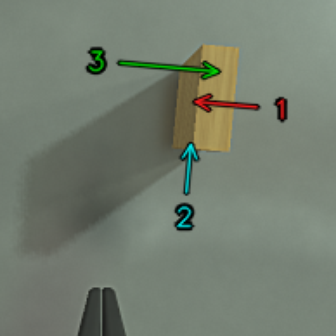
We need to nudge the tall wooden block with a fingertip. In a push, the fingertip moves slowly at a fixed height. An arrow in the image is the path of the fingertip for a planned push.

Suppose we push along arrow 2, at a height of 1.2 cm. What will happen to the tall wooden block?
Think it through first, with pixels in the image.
The push goes from (186, 192) to (190, 144).
In the image, it goes mostly up.
The center of mass is at (201, 104). Projected to the push's height, it's at (193, 108).
The push's line passes through the center of mass.
Pushing up, through the center of mass, slides it with almost no turn.
Answer: It slides along with almost no turn.
